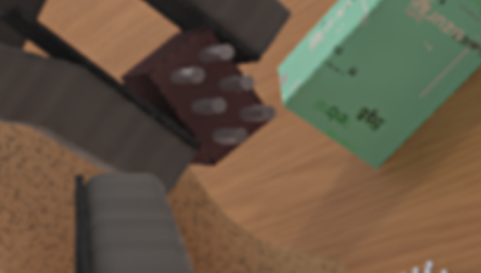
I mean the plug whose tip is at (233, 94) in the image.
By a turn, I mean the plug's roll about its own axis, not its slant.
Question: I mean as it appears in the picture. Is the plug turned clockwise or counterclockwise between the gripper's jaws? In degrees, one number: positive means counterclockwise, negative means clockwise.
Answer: -17
